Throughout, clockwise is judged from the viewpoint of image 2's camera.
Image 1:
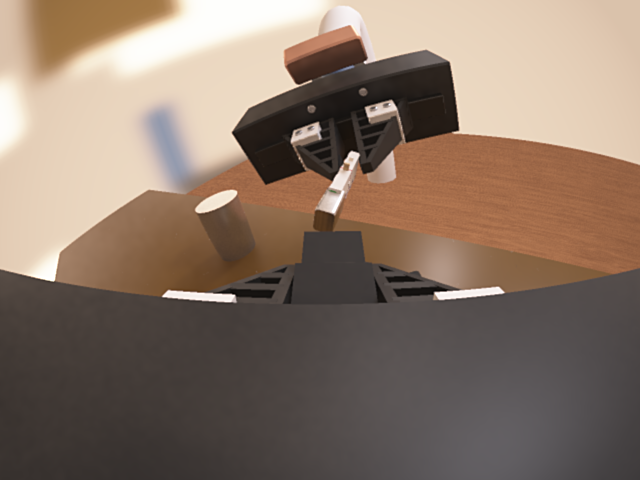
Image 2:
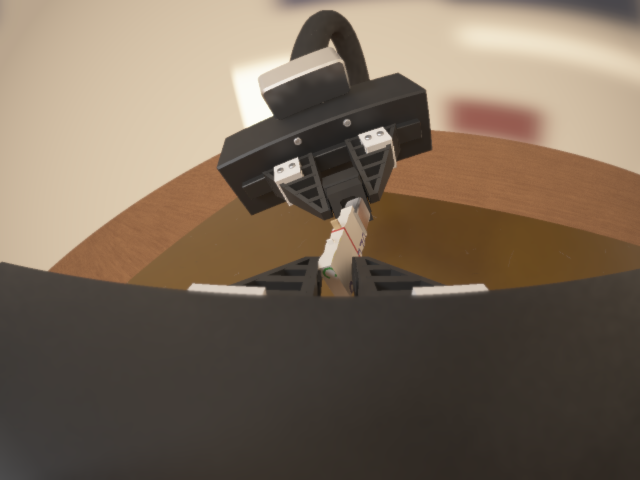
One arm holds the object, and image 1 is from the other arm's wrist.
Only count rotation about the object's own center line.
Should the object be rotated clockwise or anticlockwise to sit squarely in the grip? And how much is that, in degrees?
clockwise, 28 degrees
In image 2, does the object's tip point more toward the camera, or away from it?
away
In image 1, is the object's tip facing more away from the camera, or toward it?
toward
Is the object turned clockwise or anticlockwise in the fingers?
anticlockwise
